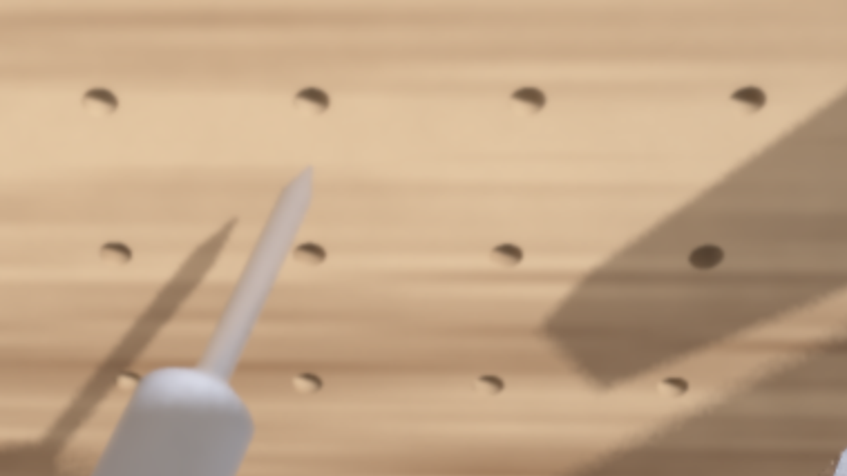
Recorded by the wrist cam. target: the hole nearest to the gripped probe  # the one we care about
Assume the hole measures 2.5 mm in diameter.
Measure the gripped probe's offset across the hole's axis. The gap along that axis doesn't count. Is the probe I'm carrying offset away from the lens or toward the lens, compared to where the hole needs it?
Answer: It's offset toward the lens.

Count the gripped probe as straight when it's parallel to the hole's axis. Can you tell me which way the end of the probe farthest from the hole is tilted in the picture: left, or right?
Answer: Left
